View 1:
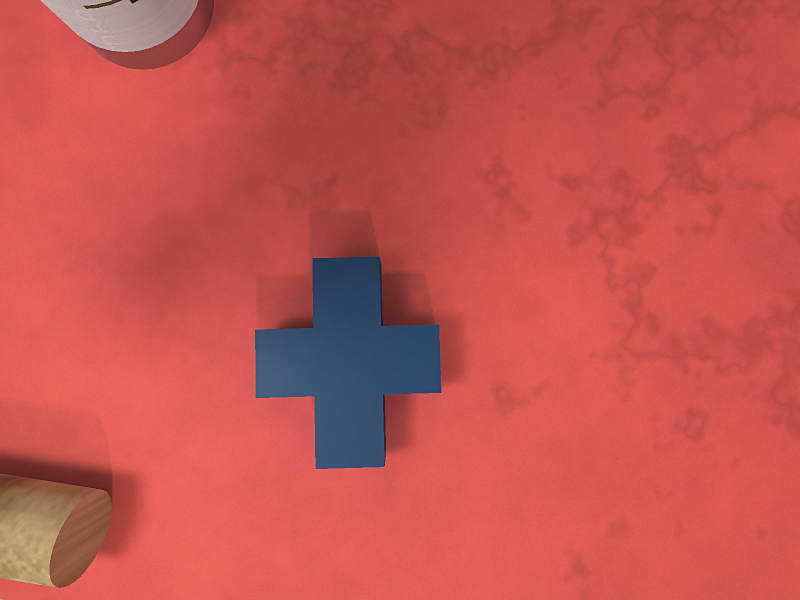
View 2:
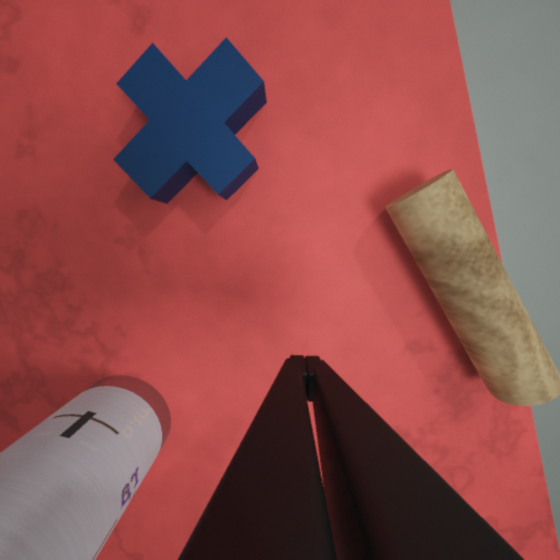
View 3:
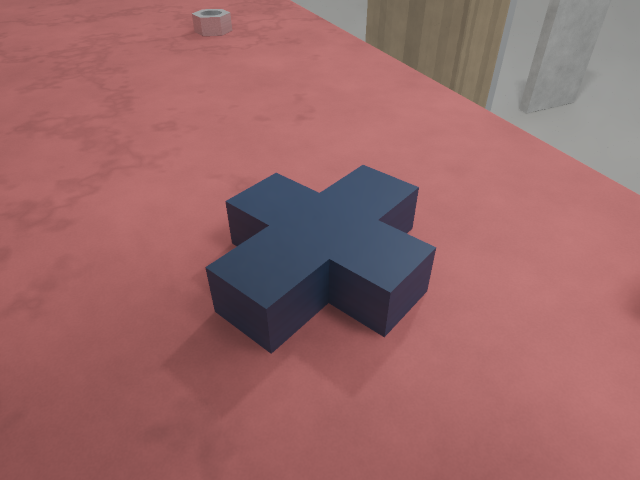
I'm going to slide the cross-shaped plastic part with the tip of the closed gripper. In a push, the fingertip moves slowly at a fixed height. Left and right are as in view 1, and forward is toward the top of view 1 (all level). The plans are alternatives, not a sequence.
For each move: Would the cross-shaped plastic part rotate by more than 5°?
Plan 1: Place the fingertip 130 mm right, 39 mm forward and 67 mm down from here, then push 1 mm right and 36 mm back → No
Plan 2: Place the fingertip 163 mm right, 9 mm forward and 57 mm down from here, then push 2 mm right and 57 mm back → Yes
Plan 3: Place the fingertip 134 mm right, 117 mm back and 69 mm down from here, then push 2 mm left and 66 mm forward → No
